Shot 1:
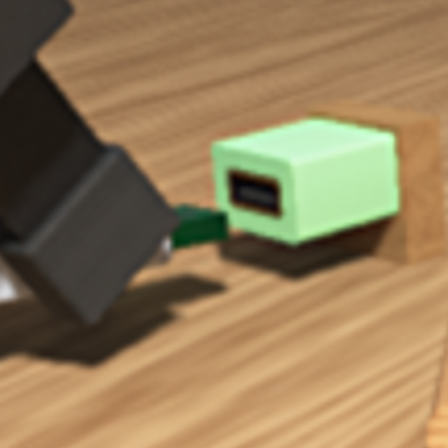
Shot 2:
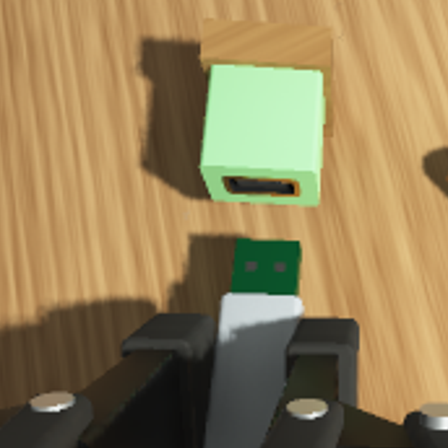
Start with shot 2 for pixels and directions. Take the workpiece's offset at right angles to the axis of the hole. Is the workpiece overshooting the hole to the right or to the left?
right

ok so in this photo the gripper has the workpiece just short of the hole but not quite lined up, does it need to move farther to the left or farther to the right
farther to the left

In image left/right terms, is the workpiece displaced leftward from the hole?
No

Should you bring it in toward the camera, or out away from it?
In toward the camera

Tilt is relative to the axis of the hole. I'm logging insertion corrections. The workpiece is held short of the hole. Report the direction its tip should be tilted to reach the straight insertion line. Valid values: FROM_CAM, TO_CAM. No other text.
TO_CAM

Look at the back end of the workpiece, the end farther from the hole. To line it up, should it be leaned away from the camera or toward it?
Away
